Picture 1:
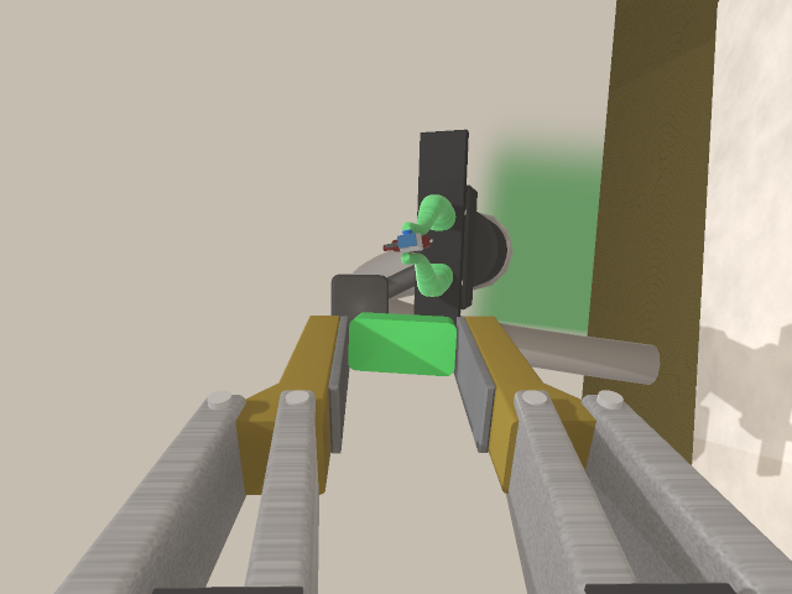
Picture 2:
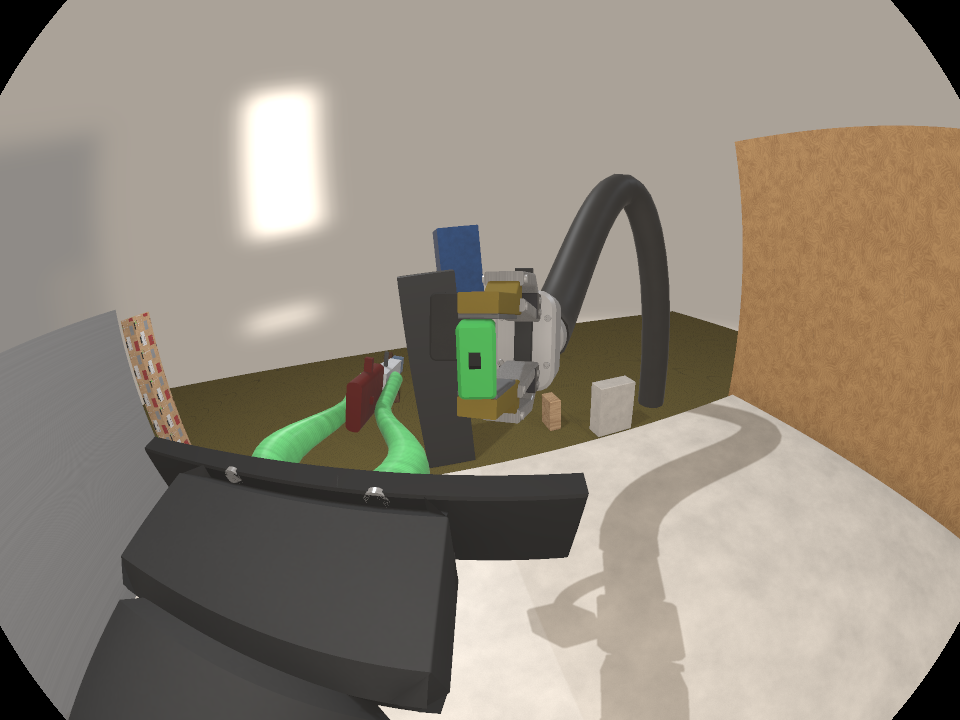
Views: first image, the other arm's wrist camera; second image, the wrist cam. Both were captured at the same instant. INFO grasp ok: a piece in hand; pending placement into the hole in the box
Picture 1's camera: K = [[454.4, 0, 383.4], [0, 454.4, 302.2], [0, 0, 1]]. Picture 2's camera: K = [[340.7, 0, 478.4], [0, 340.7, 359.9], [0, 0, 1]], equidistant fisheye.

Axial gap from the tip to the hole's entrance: 0 mm

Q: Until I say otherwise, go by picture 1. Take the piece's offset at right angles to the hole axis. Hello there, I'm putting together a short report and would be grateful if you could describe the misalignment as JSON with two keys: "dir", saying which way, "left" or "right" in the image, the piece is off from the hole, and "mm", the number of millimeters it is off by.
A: {"dir": "right", "mm": 2}

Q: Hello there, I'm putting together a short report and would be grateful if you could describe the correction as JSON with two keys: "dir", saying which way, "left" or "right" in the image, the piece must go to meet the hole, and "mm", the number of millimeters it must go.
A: {"dir": "left", "mm": 2}

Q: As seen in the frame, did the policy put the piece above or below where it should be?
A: Above

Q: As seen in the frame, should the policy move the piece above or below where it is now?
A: Below
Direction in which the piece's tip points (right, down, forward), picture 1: [-0.10, 0.10, -0.99]
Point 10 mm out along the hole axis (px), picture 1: [403, 330]
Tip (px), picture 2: [398, 363]
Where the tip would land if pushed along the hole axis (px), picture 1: [406, 240]

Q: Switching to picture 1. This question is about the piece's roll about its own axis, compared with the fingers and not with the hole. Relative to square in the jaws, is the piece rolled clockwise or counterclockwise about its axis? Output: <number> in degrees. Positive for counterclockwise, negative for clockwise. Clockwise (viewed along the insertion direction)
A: -10.2
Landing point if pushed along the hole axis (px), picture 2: [398, 363]
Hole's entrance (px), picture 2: [474, 360]
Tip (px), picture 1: [407, 240]
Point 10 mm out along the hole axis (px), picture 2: [473, 367]

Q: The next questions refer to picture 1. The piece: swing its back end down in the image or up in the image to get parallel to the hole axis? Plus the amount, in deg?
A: Up, 0.1°
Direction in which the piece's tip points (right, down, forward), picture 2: [0.03, -0.24, 0.97]
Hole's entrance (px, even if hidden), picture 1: [401, 335]
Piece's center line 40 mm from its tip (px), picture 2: [364, 397]
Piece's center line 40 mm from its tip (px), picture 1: [411, 244]

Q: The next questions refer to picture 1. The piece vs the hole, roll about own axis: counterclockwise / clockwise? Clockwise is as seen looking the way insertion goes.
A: Clockwise
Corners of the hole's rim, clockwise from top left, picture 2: [468, 352], [480, 352], [481, 369], [468, 369]
